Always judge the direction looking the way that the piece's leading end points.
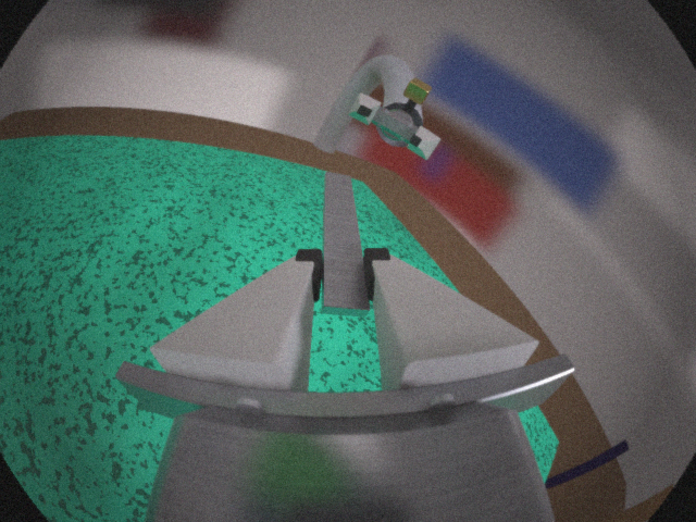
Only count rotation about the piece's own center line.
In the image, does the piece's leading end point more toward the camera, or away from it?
Away

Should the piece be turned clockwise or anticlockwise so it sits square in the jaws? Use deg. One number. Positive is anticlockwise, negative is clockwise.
14.3
